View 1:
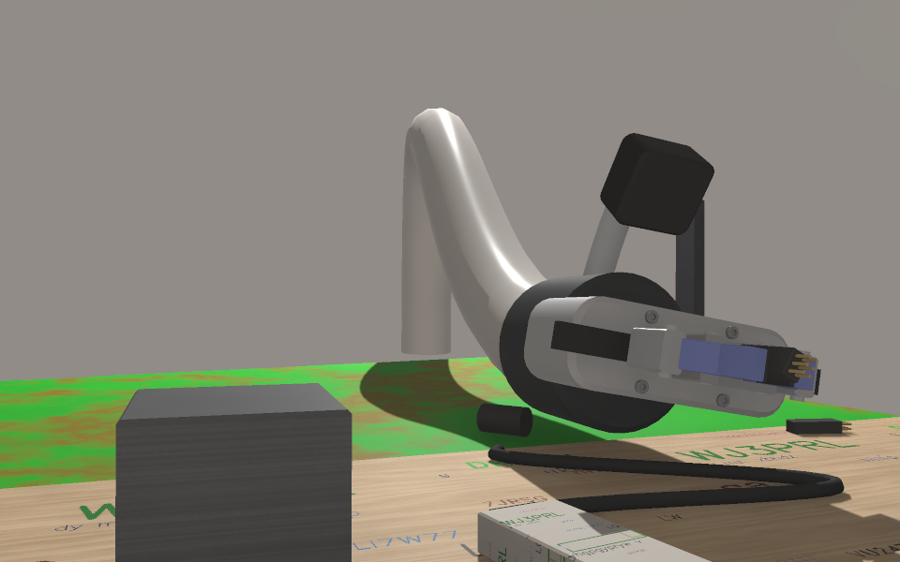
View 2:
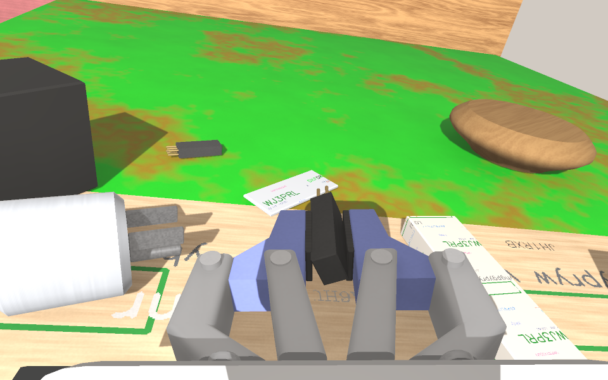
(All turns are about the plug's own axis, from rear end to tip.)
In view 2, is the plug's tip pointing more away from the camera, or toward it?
Away

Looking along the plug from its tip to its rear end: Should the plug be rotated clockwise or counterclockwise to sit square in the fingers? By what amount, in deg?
Counterclockwise, 21°

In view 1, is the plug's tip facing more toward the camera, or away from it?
Toward
